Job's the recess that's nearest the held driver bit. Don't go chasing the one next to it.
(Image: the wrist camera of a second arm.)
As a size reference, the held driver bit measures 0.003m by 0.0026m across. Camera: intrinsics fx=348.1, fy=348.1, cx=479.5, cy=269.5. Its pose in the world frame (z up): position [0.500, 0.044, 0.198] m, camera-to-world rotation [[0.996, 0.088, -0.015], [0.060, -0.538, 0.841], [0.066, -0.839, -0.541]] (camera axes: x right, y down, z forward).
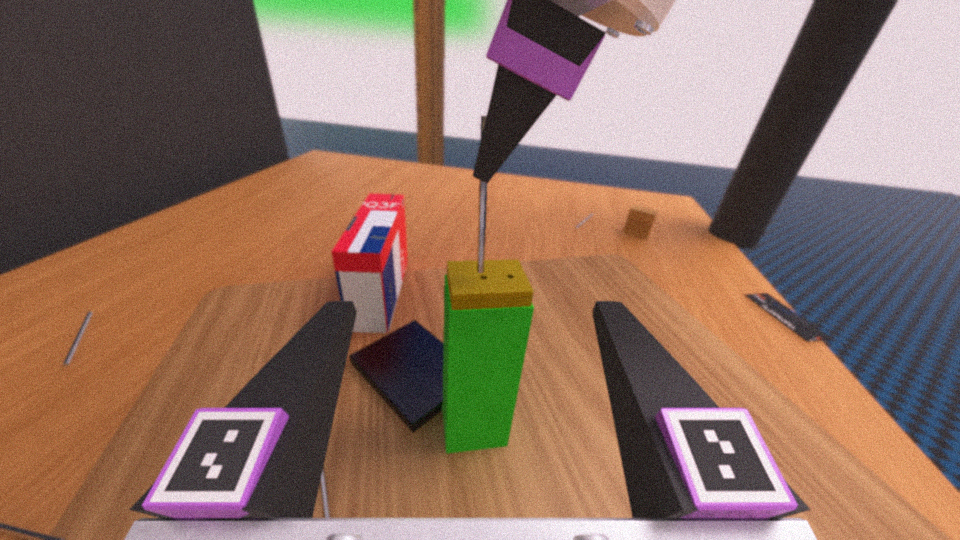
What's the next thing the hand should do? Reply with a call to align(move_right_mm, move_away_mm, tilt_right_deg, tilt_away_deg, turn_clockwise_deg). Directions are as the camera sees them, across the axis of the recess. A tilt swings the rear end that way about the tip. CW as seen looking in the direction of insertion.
align(1.5, 3.6, 3, -7, -13)
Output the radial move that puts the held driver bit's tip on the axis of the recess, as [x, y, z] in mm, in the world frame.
[1.4, 3.6, 0.0]
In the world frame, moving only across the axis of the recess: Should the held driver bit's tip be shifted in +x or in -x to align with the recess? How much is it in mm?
+x, 1.4 mm
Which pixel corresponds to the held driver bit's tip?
x=480, y=271
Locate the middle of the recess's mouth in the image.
x=483, y=277
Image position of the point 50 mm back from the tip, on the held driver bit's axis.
x=484, y=147
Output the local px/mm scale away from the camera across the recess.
1.3
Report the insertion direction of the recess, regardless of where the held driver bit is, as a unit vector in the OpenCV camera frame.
[-0.07, 0.84, 0.54]
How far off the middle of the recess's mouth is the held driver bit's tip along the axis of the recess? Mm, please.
5.1 mm
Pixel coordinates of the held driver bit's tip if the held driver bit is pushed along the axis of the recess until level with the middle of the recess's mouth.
x=479, y=281
